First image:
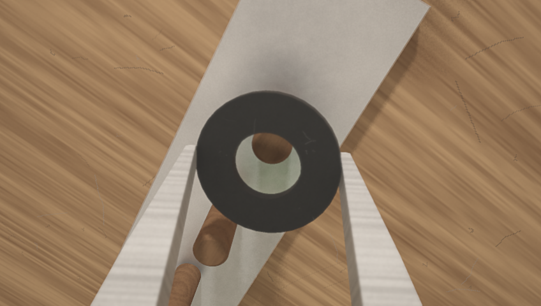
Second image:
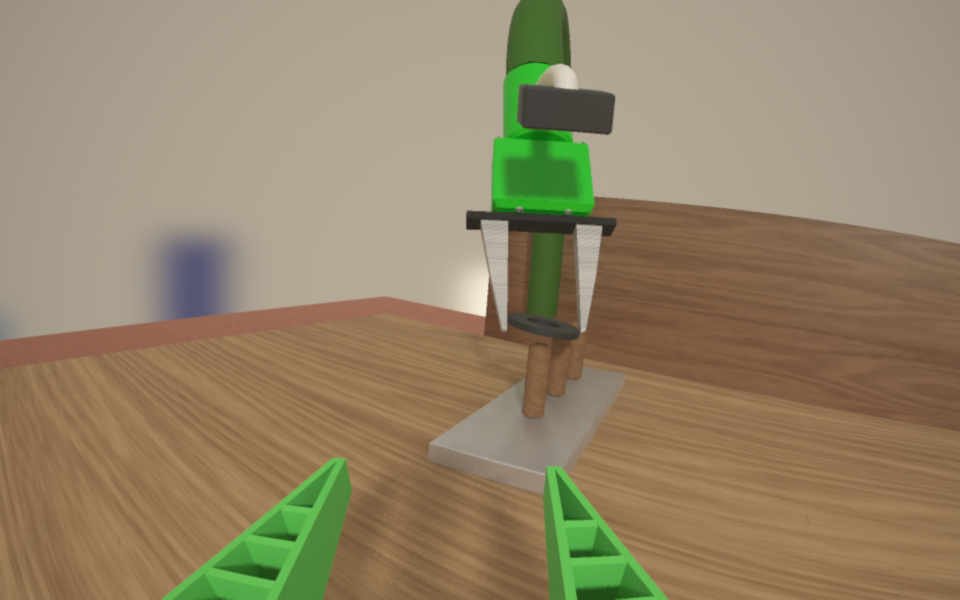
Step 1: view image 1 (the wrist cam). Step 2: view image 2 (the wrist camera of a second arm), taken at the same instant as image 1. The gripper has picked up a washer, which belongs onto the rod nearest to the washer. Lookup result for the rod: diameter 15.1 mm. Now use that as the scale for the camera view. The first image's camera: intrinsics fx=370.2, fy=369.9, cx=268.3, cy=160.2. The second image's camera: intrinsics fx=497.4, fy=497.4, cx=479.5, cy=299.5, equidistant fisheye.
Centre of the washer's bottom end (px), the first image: (268, 162)
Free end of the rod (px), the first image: (271, 145)
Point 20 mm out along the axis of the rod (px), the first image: (268, 163)
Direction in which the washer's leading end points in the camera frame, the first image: [0.18, -0.31, 0.93]
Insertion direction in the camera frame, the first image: [0.06, -0.32, 0.95]
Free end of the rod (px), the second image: (540, 344)
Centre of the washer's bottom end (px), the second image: (542, 329)
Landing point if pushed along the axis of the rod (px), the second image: (540, 343)
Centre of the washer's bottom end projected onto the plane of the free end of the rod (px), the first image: (269, 153)
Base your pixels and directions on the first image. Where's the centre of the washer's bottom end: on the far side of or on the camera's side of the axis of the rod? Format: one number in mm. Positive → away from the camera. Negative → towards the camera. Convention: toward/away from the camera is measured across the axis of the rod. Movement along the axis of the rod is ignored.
3.1
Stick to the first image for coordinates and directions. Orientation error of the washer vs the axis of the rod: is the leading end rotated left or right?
Right
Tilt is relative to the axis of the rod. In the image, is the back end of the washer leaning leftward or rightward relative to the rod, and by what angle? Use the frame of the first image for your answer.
Leftward, 7°
